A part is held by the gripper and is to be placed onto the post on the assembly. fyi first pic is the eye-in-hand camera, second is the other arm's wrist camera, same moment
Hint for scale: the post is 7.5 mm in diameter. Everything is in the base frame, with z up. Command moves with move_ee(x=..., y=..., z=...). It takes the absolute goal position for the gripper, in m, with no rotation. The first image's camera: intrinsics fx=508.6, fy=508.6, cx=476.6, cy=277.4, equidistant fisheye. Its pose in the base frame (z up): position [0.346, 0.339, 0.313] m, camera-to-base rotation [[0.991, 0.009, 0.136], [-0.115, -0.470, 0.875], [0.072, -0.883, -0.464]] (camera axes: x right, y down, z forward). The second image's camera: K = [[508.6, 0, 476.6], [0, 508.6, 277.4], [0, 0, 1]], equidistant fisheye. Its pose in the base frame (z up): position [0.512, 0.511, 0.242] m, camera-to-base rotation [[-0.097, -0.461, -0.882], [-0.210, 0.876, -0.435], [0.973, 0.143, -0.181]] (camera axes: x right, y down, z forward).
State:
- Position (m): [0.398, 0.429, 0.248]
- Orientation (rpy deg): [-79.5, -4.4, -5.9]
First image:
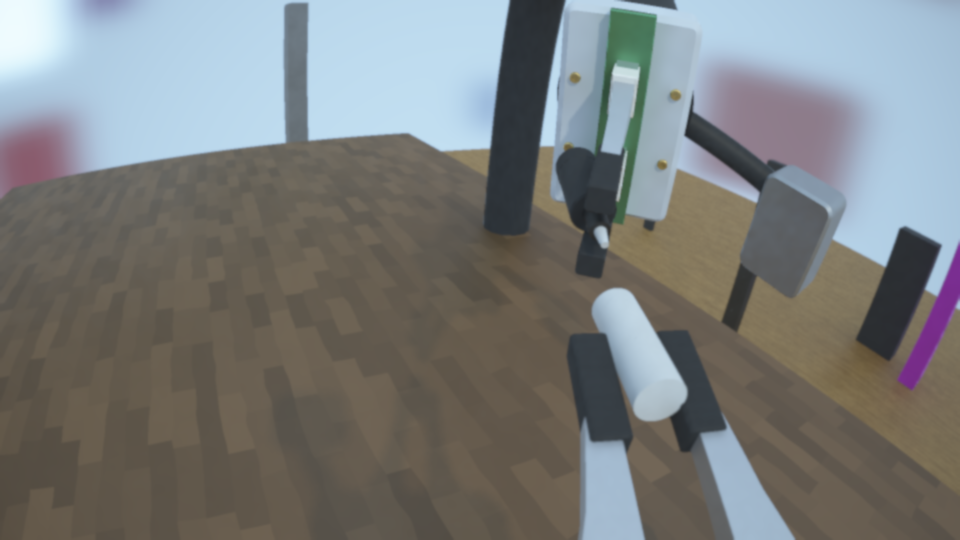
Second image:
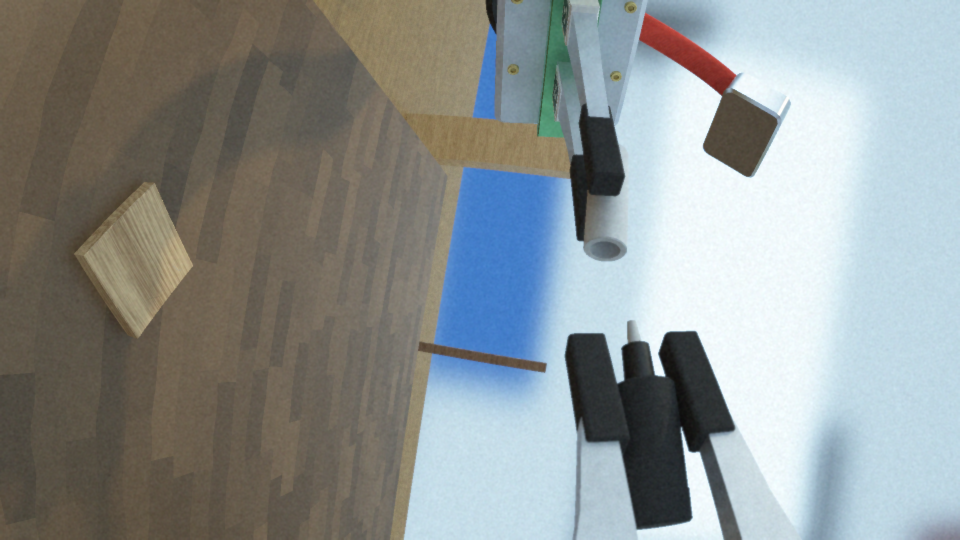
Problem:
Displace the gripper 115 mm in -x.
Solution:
move_ee(x=0.283, y=0.429, z=0.248)

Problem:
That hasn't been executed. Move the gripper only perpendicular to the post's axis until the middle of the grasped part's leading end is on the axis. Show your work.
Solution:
Now at [0.398, 0.429, 0.248]
Move by [0.002, -0.001, 0.003]
x: 0.398 + 0.002 = 0.400
y: 0.429 - 0.001 = 0.428
z: 0.248 + 0.003 = 0.251
Final answer: move_ee(x=0.400, y=0.428, z=0.251)
